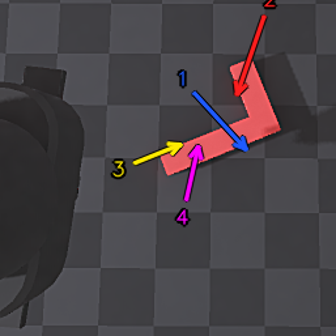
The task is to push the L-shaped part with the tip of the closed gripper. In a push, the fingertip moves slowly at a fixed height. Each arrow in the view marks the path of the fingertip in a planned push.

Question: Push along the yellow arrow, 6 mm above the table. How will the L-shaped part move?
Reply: It slides along with almost no turn.
